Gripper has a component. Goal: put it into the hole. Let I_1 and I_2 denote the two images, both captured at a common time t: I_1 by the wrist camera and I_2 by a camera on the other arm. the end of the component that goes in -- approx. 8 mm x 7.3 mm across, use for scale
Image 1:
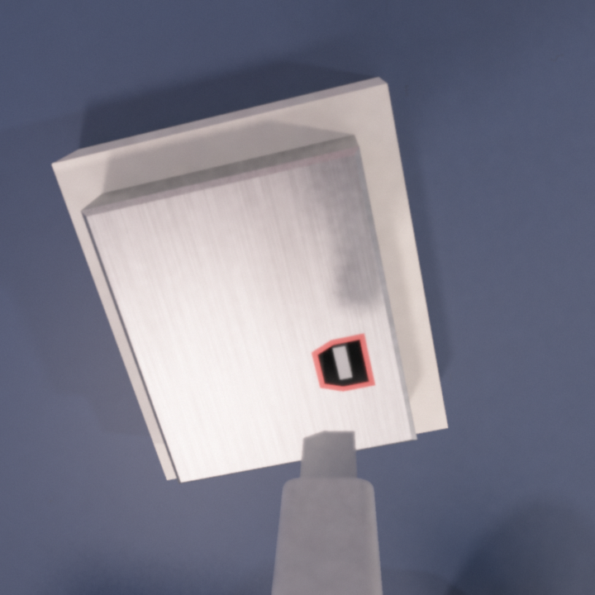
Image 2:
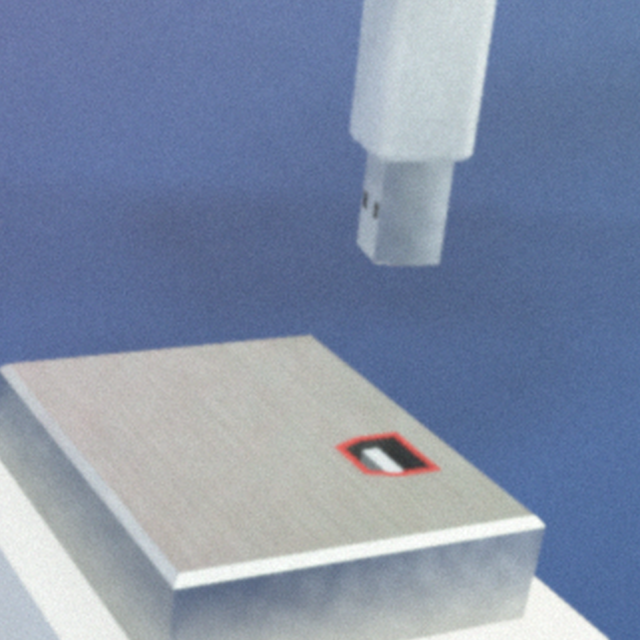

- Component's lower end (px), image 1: (329, 453)
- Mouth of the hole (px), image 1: (342, 365)
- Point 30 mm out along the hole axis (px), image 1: (352, 466)
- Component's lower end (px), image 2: (395, 253)
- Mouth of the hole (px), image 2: (384, 455)
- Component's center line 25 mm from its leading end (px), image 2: (425, 23)
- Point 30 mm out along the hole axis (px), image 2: (424, 215)
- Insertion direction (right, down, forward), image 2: [-0.10, 0.87, 0.49]
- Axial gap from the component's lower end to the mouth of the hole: 25.8 mm
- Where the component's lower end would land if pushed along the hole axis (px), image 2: (362, 459)
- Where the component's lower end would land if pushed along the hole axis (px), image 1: (325, 369)
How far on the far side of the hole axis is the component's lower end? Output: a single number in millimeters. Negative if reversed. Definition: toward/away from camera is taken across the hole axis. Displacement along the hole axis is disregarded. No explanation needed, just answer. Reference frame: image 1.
0.6
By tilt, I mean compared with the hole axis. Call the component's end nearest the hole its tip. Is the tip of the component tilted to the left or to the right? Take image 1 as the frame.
The tip is tilted to the right.
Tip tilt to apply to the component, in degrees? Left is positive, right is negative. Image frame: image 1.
+2°
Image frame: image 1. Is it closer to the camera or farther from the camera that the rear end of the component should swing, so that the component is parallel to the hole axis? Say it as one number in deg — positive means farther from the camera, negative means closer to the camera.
-1
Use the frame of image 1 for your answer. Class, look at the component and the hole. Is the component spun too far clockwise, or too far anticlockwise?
clockwise
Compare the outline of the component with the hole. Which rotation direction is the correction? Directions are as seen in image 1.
Counterclockwise
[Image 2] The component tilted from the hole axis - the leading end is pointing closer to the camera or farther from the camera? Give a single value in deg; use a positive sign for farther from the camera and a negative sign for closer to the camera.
1
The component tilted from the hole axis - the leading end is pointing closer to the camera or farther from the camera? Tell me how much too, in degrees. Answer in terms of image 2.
Farther, 1 degree
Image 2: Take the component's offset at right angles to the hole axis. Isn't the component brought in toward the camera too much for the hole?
Yes
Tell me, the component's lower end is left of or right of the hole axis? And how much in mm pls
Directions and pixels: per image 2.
Left, 2.6 mm
